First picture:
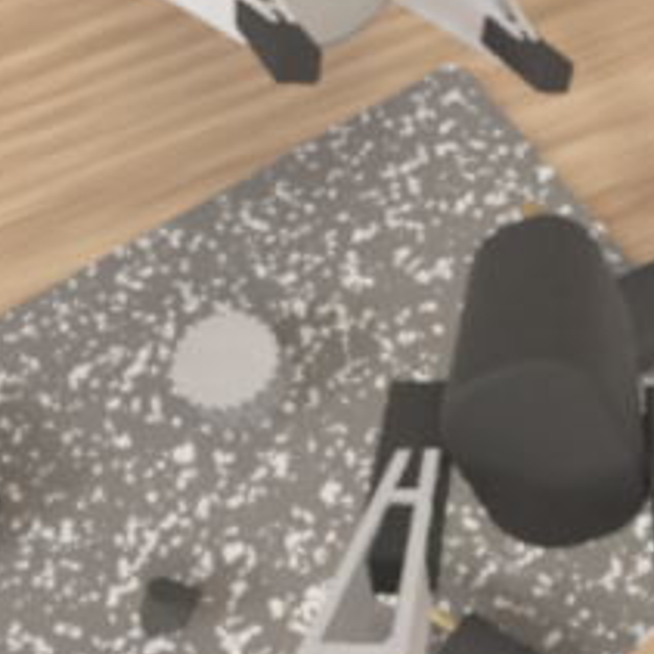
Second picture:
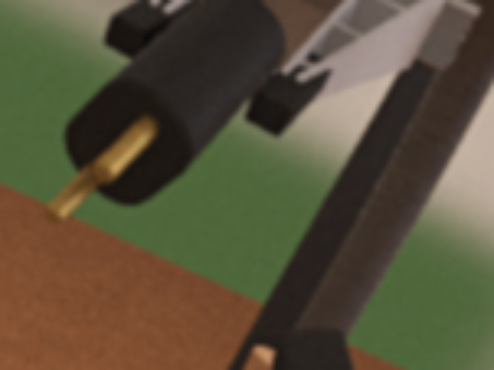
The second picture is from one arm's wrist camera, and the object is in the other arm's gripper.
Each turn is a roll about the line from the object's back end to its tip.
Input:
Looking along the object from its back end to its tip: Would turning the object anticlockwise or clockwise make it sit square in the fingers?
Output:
Clockwise

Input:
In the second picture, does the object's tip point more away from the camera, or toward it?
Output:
Toward

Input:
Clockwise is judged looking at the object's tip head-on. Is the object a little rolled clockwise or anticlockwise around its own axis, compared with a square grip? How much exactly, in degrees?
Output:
25.3° clockwise
